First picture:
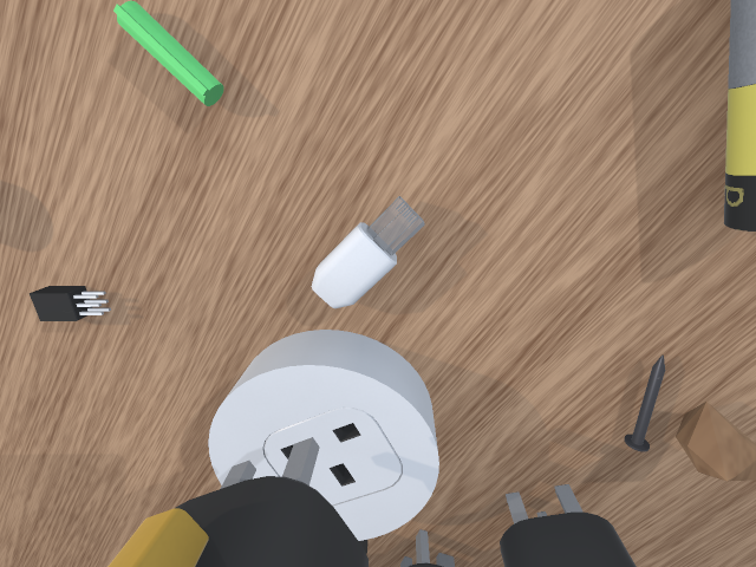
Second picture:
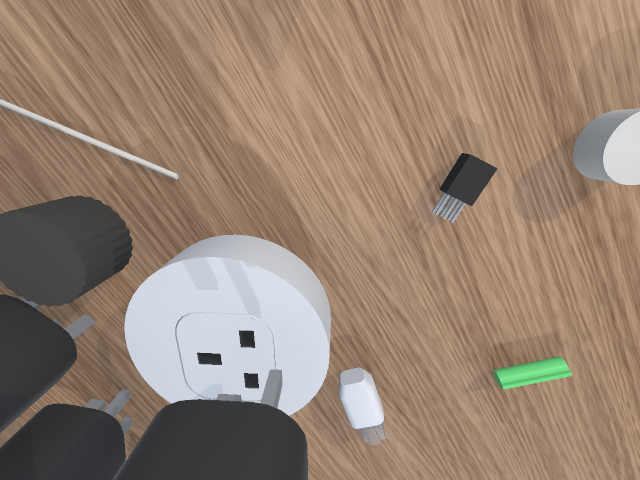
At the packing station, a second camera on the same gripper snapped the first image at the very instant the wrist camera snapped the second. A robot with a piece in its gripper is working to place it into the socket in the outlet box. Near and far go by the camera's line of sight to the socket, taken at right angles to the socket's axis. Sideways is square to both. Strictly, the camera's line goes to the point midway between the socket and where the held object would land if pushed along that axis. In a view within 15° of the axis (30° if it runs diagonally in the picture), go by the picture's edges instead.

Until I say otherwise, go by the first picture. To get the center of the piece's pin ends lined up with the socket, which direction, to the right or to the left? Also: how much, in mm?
11.5 mm right
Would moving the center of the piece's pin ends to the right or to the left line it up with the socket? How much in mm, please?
11.5 mm right
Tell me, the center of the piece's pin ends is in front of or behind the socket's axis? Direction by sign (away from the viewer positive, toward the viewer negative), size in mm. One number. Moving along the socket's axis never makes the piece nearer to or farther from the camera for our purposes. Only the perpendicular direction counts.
-11.1
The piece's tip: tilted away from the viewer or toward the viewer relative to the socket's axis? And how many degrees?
0°
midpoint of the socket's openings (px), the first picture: (332, 460)
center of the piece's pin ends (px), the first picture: (292, 477)
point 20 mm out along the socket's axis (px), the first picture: (321, 513)
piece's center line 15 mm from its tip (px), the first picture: (275, 527)
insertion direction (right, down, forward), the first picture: [0.06, -0.35, 0.94]
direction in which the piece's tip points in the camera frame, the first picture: [0.06, -0.35, 0.94]
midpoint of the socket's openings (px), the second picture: (227, 359)
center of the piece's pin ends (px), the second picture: (251, 398)
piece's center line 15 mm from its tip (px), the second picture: (238, 440)
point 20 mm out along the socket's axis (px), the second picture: (207, 400)
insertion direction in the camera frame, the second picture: [0.06, -0.35, 0.94]
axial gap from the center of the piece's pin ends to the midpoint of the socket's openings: 19.2 mm
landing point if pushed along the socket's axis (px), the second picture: (264, 359)
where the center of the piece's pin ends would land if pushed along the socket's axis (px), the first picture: (307, 430)
